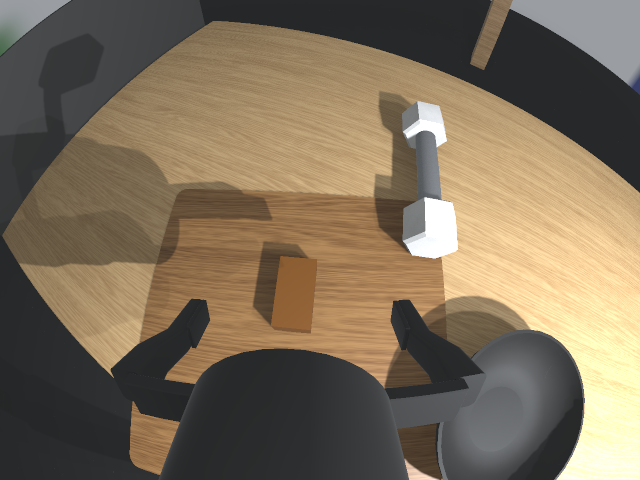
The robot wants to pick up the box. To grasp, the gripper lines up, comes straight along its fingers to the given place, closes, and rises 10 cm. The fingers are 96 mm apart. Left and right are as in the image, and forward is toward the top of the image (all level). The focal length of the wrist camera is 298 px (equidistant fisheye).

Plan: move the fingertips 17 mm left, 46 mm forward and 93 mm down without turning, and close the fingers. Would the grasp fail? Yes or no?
No
